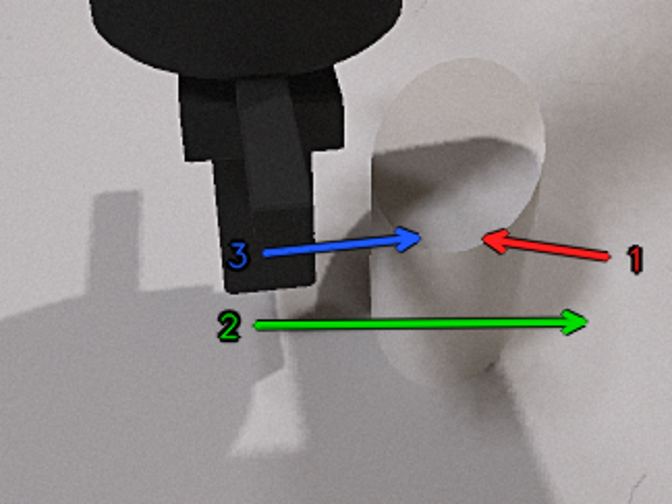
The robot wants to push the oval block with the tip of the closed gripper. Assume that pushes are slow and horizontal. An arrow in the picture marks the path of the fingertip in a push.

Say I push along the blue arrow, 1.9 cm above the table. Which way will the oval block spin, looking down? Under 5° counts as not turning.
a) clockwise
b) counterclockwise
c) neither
b
